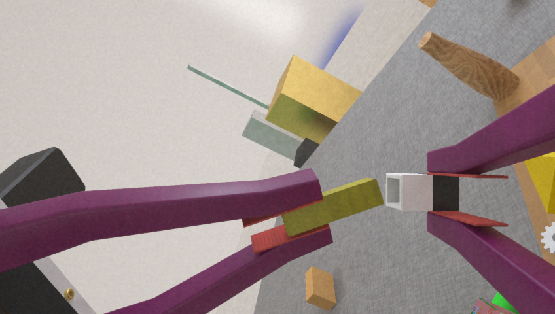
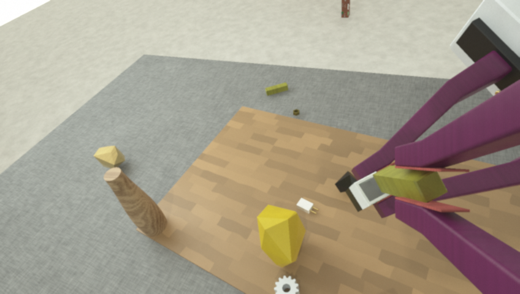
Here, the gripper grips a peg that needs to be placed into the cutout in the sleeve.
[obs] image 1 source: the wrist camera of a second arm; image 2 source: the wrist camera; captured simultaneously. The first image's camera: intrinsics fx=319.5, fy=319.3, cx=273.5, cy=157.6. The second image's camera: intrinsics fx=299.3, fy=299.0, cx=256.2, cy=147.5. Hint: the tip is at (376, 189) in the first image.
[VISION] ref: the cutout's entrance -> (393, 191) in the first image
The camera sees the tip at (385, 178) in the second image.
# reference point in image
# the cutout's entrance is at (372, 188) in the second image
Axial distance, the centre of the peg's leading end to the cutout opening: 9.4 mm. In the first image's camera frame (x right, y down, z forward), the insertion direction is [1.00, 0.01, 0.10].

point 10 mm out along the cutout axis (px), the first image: (369, 191)
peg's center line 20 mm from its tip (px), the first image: (328, 206)
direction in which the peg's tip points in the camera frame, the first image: [0.95, -0.31, 0.05]
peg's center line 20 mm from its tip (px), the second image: (405, 182)
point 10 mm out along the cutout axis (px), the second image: (378, 184)
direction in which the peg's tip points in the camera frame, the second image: [-0.04, 0.03, 1.00]
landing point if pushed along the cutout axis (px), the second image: (379, 182)
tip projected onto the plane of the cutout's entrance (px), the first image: (398, 189)
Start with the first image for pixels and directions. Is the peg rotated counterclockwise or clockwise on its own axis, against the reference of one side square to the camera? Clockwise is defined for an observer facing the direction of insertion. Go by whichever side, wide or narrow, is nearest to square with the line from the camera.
clockwise
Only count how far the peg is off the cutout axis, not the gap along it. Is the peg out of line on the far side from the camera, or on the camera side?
On the camera side, 4.9 mm.
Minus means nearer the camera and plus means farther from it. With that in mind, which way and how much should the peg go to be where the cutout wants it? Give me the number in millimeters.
+4.9 mm
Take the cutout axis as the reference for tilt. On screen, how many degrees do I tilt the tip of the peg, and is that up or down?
19°, down
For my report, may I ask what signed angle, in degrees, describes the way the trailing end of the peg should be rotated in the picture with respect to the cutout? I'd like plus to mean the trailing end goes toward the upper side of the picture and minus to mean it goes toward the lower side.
+19°
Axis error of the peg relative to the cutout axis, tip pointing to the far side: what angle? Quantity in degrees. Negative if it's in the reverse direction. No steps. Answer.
-4
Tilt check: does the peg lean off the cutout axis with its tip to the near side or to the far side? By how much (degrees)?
4 degrees to the near side
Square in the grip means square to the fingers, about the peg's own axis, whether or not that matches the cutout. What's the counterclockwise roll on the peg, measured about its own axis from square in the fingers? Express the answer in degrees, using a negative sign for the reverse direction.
28
